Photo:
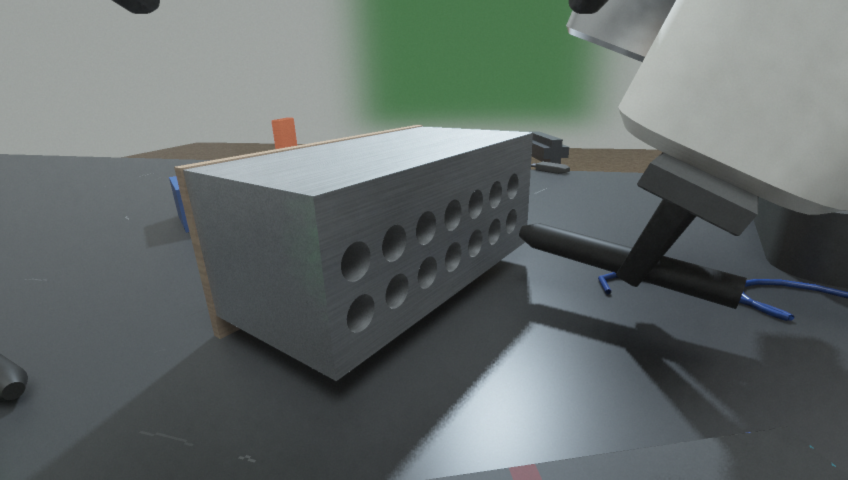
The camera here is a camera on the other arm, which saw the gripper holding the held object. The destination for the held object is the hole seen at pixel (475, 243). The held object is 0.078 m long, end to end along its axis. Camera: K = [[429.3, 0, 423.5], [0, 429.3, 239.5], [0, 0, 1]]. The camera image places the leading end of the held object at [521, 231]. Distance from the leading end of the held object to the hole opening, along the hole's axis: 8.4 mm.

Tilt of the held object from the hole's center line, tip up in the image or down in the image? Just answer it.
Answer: up
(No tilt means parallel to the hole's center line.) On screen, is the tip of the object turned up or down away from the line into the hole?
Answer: up
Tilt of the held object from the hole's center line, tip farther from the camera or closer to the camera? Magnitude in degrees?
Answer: 1° closer
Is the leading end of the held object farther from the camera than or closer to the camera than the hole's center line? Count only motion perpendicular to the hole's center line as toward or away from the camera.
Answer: farther
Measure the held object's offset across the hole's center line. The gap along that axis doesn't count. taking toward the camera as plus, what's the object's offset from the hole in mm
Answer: -23.2 mm
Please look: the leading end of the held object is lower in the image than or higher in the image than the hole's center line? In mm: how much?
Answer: 8.5 mm higher
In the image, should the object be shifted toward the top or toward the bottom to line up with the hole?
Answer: Toward the bottom
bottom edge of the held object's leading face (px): [520, 237]
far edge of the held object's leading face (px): [524, 232]
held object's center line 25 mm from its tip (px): [580, 248]
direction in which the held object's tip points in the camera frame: [-0.79, -0.27, 0.55]
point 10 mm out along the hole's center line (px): [498, 248]
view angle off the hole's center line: 62°
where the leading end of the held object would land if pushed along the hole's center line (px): [503, 228]
